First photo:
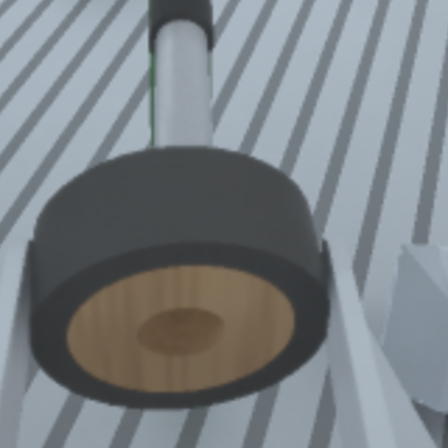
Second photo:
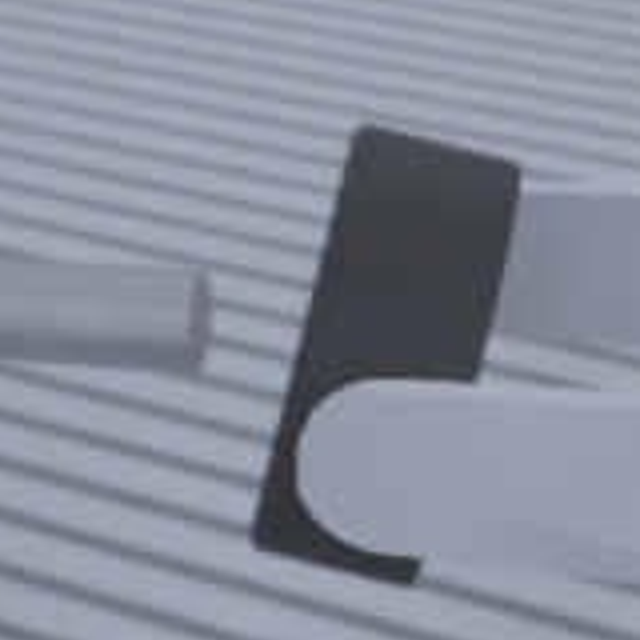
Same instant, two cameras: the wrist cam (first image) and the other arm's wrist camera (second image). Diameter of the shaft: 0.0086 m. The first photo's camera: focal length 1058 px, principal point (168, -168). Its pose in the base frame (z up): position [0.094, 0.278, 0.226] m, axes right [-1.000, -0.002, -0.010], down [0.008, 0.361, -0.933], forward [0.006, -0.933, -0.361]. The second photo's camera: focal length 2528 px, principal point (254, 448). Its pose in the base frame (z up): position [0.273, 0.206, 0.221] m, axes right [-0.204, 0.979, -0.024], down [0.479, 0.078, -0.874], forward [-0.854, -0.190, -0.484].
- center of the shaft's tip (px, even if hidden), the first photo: (184, 187)
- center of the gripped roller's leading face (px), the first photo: (172, 231)
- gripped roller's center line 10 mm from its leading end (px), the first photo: (179, 305)
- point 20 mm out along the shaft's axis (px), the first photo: (186, 303)
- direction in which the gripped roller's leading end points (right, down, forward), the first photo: [-0.07, -0.57, 0.82]
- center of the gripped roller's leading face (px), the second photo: (300, 334)
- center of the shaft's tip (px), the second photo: (200, 322)
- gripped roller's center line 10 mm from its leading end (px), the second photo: (421, 365)
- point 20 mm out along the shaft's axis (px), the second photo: (444, 340)
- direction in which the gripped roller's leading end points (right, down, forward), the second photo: [-0.97, -0.25, 0.01]
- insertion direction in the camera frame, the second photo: [-0.98, -0.08, 0.19]
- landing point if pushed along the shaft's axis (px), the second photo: (196, 327)
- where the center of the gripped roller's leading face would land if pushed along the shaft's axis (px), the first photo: (172, 185)

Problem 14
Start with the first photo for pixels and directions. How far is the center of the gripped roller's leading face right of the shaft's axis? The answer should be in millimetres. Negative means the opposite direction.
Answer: -1.5

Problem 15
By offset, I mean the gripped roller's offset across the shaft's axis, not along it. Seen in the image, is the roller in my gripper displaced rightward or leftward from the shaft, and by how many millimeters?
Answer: Leftward, 1.5 mm

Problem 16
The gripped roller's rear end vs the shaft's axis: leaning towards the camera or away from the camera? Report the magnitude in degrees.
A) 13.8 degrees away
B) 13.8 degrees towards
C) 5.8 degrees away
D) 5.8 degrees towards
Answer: A

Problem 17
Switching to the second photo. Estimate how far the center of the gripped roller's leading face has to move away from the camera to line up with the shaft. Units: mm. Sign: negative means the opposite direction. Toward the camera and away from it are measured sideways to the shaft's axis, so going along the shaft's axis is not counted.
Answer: 1.5

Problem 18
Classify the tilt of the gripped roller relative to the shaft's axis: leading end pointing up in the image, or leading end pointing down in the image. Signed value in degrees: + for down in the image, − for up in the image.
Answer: -10.4

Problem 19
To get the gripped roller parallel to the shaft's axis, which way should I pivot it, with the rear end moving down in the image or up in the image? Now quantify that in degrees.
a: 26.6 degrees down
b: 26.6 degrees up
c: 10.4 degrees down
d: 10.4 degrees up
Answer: d
